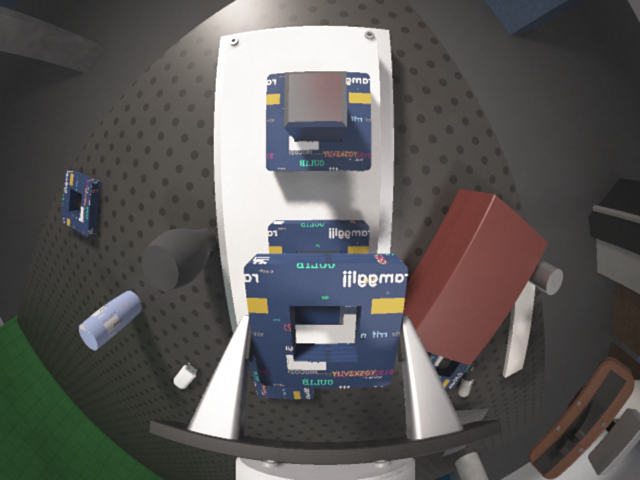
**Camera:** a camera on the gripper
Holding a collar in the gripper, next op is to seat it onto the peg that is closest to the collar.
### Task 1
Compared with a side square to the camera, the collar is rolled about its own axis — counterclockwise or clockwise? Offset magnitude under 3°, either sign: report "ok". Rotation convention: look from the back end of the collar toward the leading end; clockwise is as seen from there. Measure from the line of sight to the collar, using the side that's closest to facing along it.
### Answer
ok

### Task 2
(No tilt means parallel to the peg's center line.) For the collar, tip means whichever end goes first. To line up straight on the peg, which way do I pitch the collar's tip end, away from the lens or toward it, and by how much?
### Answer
Toward the lens, 2°

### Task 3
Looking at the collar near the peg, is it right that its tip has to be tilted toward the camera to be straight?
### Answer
Yes

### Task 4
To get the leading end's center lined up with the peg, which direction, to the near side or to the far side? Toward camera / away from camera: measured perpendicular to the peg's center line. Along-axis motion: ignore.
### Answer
near side

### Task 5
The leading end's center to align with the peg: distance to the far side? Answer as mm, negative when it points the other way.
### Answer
-3.3

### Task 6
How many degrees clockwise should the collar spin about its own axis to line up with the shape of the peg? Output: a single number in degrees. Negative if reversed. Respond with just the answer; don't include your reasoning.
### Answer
0
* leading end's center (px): (325, 318)
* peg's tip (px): (316, 304)
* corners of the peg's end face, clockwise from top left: (291, 282), (340, 282), (339, 323), (294, 323)
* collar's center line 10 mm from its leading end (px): (325, 331)
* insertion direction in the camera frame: [0.00, -0.26, 0.96]
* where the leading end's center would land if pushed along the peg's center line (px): (325, 311)
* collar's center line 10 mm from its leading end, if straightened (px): (325, 331)
